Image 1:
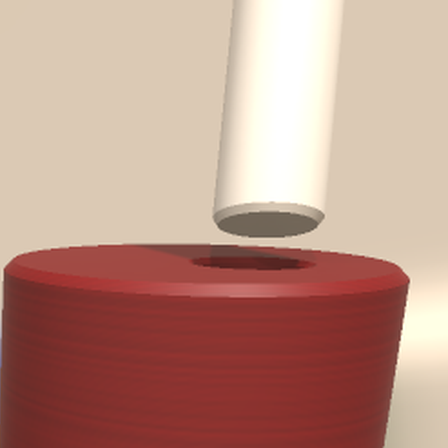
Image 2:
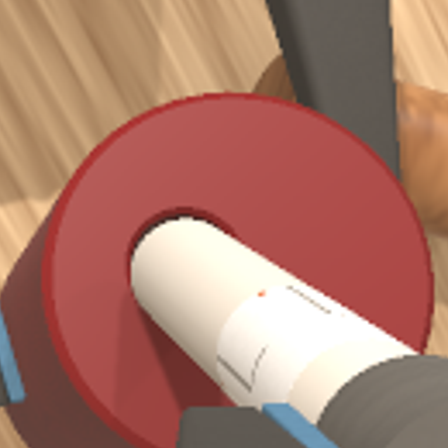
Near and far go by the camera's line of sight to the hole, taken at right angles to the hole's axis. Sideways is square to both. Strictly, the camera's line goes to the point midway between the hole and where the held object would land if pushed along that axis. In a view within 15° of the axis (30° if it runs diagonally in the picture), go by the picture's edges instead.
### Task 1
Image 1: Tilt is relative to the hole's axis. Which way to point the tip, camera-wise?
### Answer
Away from the camera.

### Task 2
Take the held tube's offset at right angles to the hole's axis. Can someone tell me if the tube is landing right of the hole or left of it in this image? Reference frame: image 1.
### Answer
It's landing right of it.

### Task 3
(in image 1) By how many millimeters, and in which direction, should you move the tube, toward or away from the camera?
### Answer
1.6 mm toward the camera

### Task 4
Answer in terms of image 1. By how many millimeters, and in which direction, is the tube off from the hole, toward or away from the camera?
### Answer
1.6 mm away from the camera

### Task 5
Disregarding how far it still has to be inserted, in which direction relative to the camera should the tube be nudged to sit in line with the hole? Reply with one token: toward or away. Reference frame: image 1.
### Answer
toward
